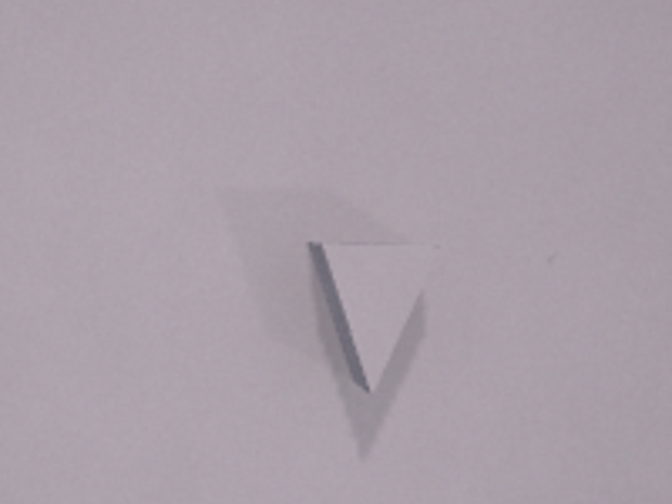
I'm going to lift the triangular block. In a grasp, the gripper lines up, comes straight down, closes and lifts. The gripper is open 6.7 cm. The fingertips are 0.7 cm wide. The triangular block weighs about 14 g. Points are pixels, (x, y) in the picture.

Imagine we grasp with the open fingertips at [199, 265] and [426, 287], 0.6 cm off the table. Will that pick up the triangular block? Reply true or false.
true
